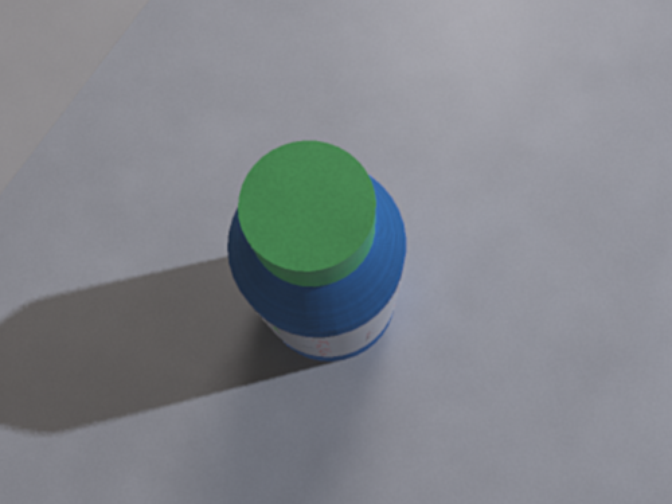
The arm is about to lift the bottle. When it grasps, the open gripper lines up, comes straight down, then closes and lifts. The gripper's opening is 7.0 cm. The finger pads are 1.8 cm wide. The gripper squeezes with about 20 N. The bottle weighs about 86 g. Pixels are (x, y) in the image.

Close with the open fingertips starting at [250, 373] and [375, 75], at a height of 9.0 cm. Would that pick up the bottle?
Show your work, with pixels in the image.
Way in: clear.
The fingers overlap it by 0.5 cm from their tips.
Width at the pads: 2.7 cm
Once gripped, the pads press on it head-on.
Weight: about 86 g
Center of mass: [323, 267], 0.2 cm horizontally from the middle of where it's gripped
The pads can hold that.
Answer: Yes.
